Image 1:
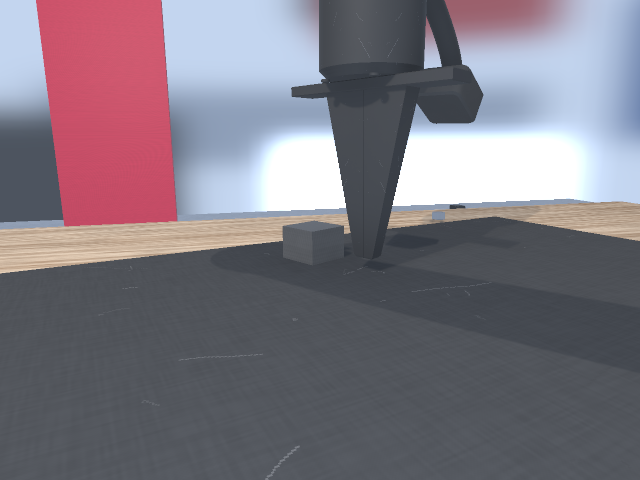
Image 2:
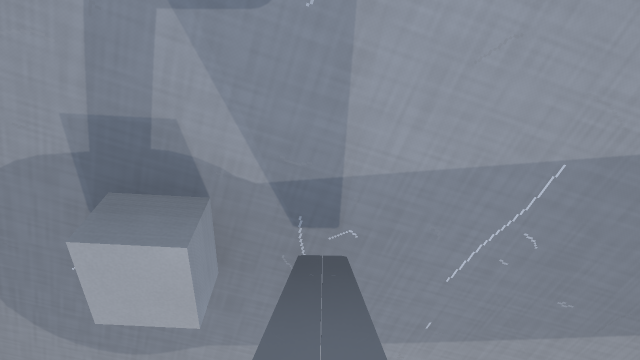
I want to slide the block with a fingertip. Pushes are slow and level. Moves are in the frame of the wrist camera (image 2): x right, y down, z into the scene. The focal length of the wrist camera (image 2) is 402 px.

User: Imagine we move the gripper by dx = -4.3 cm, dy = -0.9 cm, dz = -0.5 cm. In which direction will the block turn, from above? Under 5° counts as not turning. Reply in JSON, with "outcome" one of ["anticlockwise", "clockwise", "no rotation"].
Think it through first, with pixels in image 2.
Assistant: The push goes from (322, 263) to (170, 234).
In image 2, it goes mostly left.
The center of mass is at (153, 259). Projected to the push's height, it's at (156, 254).
The push's line passes above the center of mass.
Pushing left, above the center of mass, turns it counterclockwise.
Answer: {"outcome": "anticlockwise"}
